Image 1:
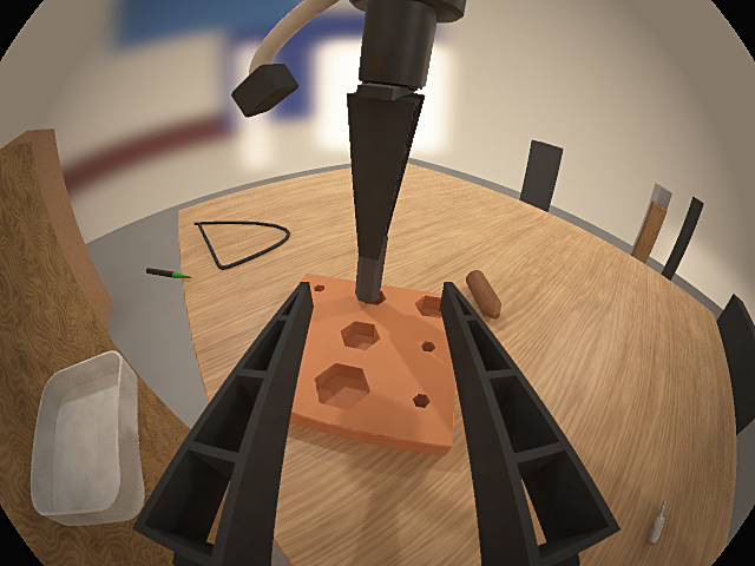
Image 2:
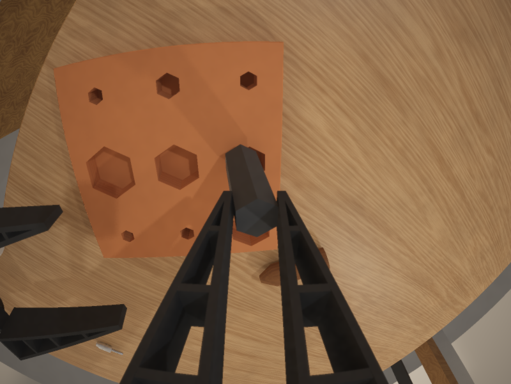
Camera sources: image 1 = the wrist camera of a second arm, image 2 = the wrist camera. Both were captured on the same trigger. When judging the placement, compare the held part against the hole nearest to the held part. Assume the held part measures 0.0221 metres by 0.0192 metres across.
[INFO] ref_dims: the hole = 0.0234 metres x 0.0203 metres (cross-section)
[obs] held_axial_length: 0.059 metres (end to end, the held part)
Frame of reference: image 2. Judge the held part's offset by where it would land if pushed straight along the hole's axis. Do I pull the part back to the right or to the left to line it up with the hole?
right
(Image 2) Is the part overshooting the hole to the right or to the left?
left
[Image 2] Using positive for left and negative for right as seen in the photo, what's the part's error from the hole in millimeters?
+5.3 mm
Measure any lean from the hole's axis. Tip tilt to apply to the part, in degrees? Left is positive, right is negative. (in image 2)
-2°
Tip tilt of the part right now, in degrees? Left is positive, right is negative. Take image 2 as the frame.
+2°
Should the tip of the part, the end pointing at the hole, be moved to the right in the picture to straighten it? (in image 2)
Yes
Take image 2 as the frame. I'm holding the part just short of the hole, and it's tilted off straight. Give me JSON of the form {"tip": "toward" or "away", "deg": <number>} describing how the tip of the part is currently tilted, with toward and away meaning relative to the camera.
{"tip": "toward", "deg": 5}
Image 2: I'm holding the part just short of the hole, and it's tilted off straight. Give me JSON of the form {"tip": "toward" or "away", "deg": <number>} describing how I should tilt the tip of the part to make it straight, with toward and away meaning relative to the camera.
{"tip": "away", "deg": 5}
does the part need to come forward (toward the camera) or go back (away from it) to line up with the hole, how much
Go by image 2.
back, 6.0 mm
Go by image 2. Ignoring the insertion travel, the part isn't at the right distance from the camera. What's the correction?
Move it farther from the camera.
